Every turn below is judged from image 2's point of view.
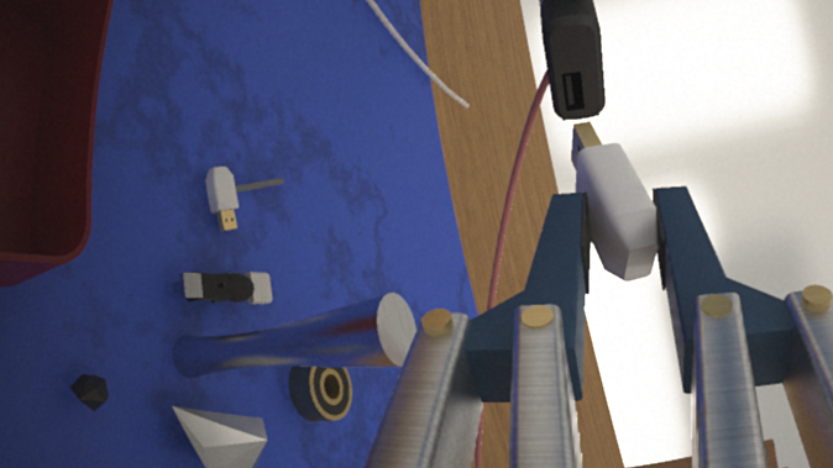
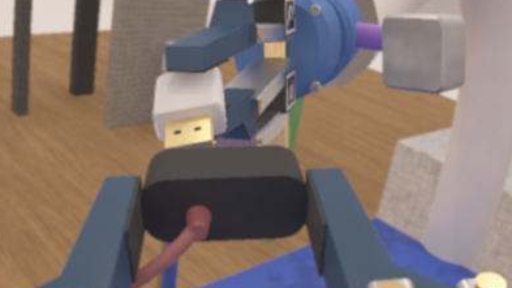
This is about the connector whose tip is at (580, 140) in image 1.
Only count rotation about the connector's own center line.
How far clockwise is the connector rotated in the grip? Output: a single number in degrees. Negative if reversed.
-9
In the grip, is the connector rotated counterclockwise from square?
yes
